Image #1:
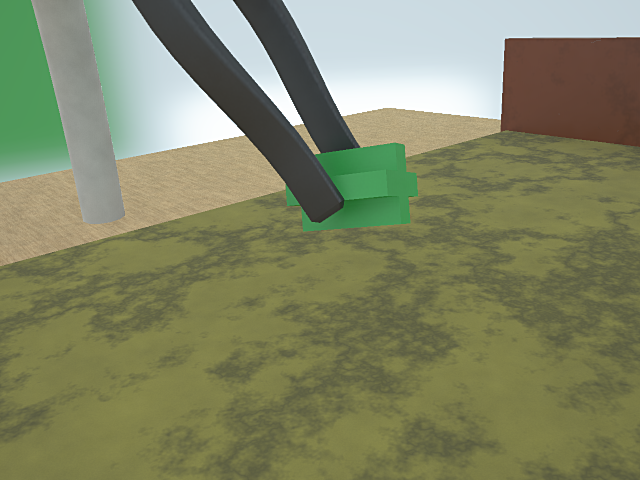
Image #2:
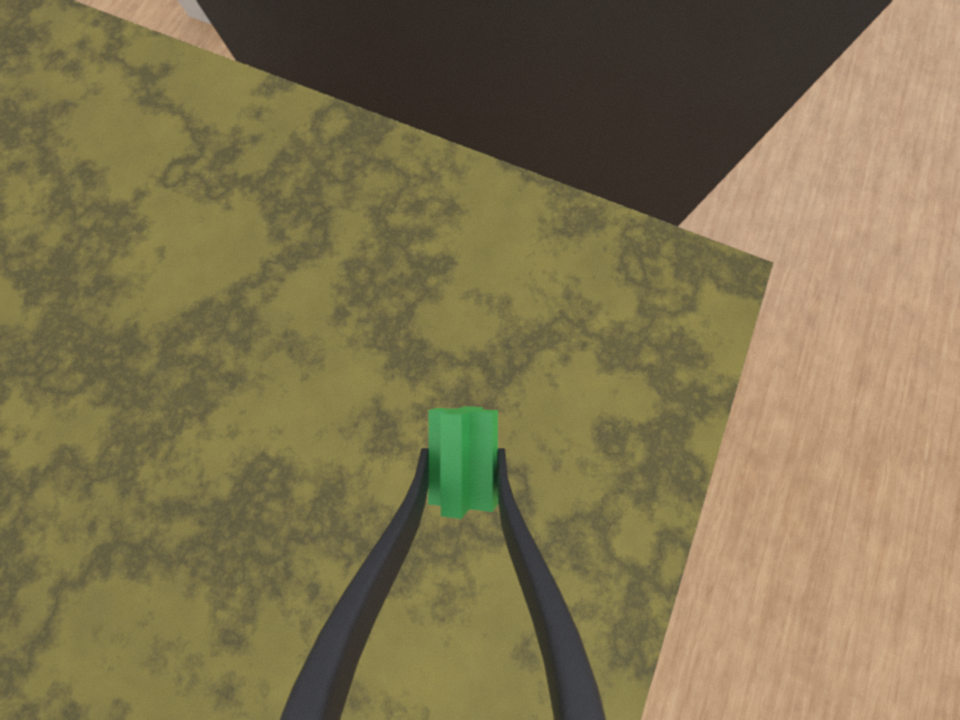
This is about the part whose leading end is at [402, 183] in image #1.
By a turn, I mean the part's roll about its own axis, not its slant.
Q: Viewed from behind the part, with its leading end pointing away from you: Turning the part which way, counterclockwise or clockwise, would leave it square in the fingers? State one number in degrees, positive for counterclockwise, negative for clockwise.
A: -16.5

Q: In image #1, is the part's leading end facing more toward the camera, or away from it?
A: toward

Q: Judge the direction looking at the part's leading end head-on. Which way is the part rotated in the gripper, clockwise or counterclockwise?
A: clockwise
